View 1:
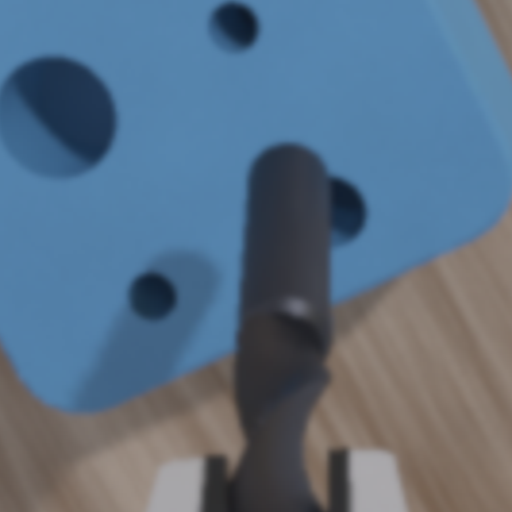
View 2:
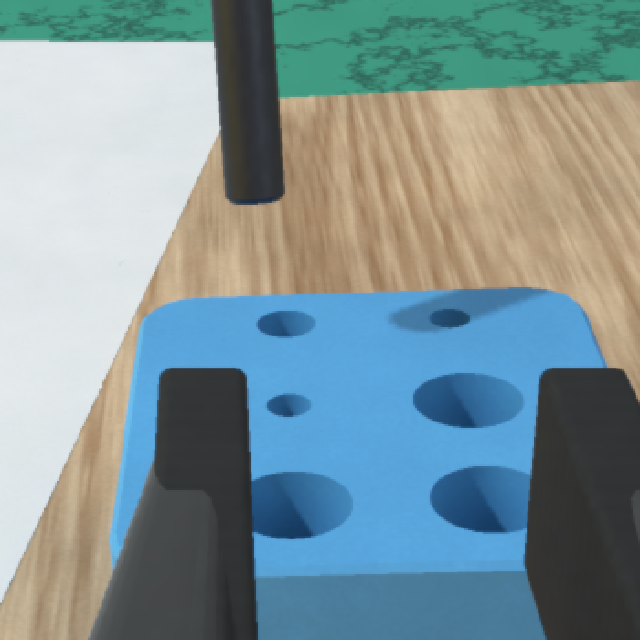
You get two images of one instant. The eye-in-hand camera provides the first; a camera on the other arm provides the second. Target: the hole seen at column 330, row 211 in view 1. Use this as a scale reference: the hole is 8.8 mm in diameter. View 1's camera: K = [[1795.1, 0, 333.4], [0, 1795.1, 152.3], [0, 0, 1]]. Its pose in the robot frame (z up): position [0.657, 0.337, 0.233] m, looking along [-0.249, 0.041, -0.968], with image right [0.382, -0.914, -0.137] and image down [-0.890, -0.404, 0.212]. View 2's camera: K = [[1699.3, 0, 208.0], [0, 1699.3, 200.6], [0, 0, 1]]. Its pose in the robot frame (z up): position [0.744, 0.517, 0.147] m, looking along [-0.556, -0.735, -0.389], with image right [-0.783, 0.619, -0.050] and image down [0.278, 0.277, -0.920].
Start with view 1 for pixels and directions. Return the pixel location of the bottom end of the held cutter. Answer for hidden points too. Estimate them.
(288, 176)

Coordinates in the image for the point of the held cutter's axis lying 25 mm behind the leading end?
(285, 295)

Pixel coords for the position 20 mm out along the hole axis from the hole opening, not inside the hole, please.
(303, 257)

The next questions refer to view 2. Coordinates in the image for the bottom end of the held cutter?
(255, 201)

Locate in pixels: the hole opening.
(286, 323)

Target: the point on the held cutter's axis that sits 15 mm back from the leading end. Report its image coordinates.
(248, 93)

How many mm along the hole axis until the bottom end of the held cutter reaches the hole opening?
23.9 mm

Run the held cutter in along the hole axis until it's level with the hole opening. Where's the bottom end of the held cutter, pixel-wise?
(262, 353)

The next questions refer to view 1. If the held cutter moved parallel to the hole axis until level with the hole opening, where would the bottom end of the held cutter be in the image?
(321, 129)

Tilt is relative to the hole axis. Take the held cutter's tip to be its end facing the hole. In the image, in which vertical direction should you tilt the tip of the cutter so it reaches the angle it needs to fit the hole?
Down

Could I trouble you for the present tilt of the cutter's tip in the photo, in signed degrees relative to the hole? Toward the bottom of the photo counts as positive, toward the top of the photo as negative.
-13°

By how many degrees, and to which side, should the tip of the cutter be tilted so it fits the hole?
8° to the right

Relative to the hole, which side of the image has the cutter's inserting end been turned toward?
Left

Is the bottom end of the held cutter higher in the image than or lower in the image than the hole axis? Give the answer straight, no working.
higher

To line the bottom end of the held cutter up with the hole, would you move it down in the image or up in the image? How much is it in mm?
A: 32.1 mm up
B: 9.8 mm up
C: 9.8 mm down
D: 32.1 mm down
C

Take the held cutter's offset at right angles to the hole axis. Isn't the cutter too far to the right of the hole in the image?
No

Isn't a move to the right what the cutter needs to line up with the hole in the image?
Yes

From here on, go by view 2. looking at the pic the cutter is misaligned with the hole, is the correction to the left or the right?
to the right

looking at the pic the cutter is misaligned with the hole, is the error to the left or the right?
to the left

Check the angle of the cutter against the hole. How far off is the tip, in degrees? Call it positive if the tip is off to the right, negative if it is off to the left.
+2°
